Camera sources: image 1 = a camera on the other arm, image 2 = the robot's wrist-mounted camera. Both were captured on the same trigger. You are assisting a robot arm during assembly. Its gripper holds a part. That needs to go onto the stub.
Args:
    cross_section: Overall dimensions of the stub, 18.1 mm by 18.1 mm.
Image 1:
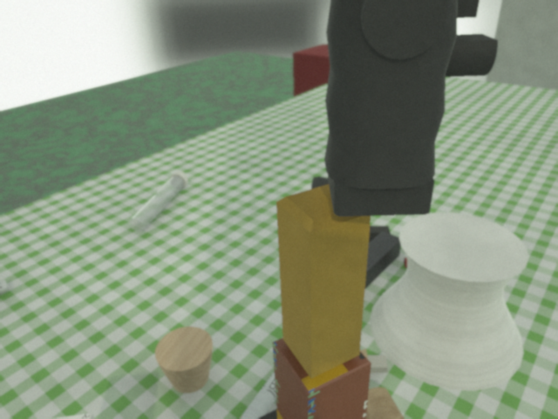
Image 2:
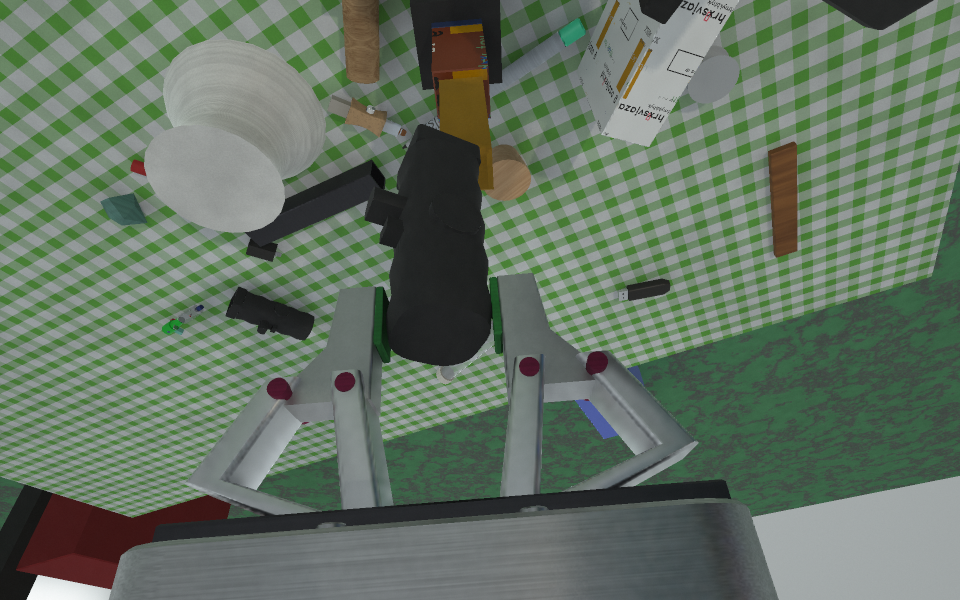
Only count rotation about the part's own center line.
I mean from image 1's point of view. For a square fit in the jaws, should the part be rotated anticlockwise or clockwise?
Anticlockwise
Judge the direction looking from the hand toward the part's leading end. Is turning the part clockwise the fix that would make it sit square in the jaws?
No
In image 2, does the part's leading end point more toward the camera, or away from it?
Away
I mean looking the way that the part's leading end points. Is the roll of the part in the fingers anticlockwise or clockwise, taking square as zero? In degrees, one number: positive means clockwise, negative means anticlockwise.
+29
